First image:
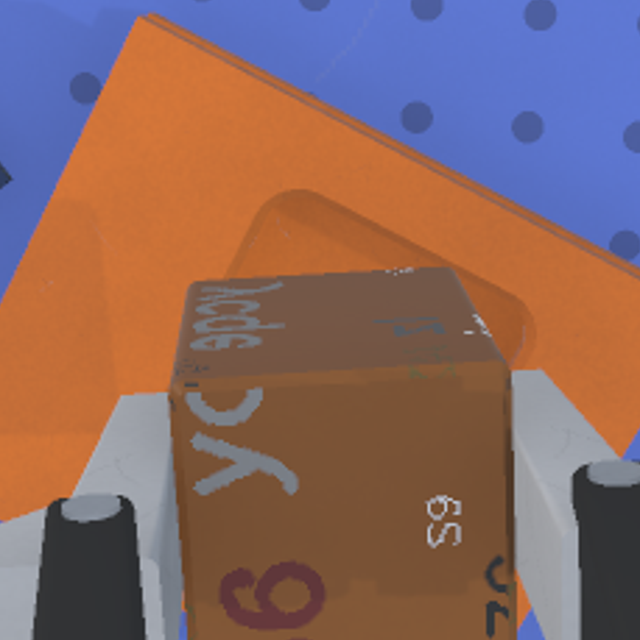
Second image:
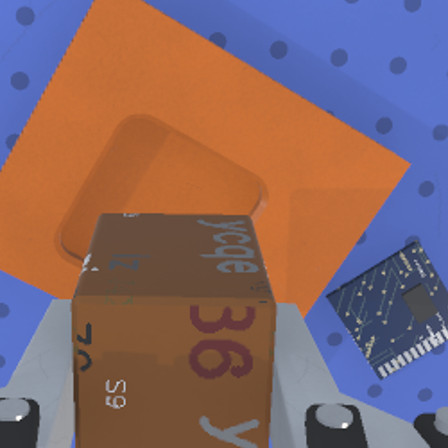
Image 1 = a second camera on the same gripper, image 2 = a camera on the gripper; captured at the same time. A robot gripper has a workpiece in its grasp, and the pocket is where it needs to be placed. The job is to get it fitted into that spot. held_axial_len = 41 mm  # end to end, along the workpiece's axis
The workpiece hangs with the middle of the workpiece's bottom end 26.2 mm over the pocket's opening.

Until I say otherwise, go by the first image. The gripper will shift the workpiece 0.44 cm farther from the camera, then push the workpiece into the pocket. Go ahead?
No. Tilt the workpiece's rear end 6° left, pivoting on its leading end. Turn it 30° clockwise, as seen from its rear end. Then make that move, and guide it straight in.
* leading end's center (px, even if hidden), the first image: [328, 400]
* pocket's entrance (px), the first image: [345, 376]
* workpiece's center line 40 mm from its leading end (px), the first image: [348, 531]
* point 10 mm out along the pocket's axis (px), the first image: [341, 397]
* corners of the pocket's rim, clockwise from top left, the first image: [282, 185], [540, 319], [404, 556], [155, 431]
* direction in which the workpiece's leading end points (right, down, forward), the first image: [-0.06, -0.26, 0.96]
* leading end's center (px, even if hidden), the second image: [174, 283]
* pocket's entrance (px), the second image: [161, 219]
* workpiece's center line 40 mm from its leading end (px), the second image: [172, 388]
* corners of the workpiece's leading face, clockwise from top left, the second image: [102, 215], [247, 217], [241, 347], [104, 345]
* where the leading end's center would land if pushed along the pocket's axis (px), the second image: [163, 237]
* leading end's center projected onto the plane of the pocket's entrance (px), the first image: [340, 343]

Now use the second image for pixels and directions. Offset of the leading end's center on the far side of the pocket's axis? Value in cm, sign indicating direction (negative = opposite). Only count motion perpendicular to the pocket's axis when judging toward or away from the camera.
0.46

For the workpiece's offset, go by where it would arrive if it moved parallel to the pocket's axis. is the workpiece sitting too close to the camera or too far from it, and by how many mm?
too far from the camera, 4.6 mm
